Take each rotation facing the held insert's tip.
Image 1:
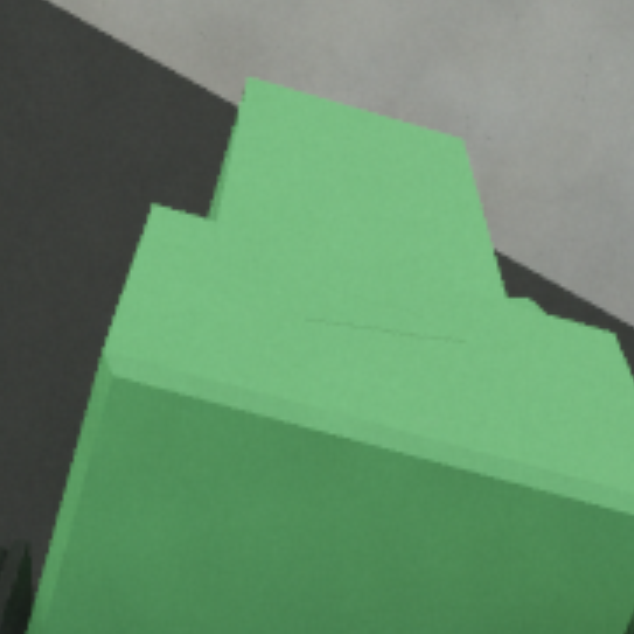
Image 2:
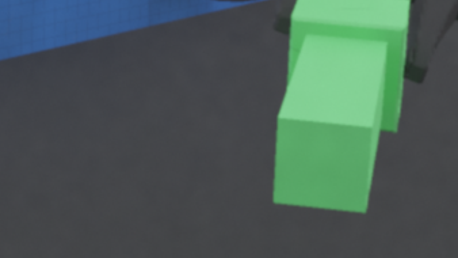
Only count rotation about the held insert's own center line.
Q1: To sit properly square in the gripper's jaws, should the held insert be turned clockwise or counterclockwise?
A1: Clockwise

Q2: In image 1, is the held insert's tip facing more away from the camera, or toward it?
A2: Away
